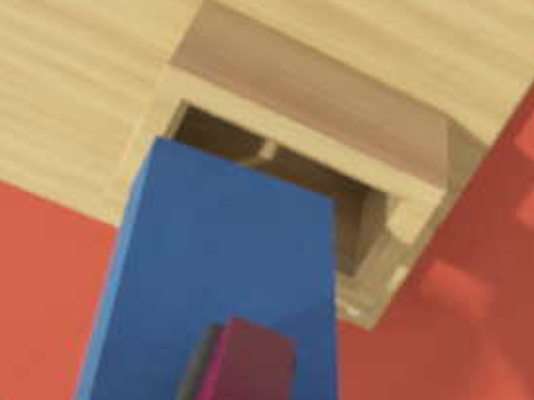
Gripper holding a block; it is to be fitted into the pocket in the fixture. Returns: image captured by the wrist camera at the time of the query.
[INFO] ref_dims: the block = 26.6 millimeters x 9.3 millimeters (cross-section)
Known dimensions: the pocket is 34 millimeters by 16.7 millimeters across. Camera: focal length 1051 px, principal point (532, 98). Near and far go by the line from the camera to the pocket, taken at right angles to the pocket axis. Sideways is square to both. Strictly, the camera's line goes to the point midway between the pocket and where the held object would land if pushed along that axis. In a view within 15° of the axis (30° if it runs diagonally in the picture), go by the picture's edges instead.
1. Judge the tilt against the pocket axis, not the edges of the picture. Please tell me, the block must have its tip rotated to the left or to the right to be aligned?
To the right.
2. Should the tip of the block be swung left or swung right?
It should be swung right.
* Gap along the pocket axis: 3 mm
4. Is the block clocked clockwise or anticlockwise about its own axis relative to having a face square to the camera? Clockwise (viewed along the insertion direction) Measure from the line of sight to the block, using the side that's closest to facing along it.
Clockwise
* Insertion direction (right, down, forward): [-0.06, -0.46, 0.89]
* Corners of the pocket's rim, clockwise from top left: (187, 108), (401, 204), (352, 283), (142, 195)
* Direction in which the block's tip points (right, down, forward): [-0.18, -0.47, 0.86]
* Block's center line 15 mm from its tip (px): (227, 252)
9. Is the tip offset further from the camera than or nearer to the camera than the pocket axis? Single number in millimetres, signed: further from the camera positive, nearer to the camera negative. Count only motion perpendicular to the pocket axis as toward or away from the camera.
-2
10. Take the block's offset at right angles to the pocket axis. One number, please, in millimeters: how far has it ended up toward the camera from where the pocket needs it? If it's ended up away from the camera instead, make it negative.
+2 mm
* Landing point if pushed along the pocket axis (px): (237, 181)
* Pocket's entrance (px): (273, 200)
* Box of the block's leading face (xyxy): [136, 136, 328, 240]
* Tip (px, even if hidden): (234, 190)
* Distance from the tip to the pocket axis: 6 mm
